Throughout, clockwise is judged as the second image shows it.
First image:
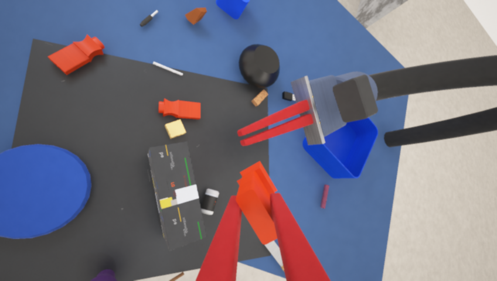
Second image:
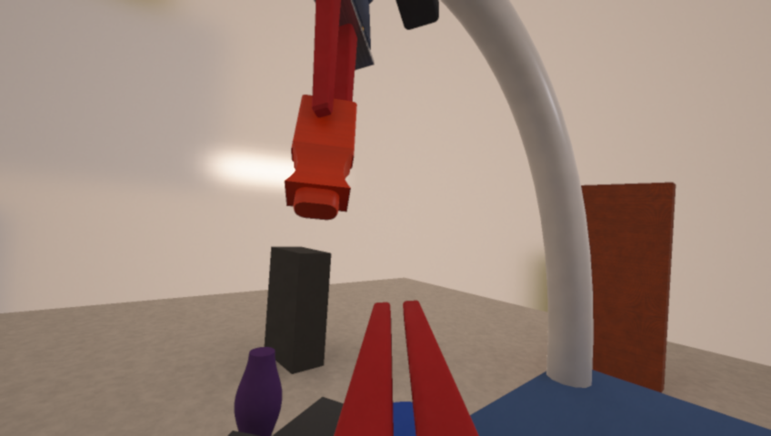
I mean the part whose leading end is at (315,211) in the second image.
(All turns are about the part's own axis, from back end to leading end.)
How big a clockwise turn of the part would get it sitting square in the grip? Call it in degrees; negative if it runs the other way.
-27.1
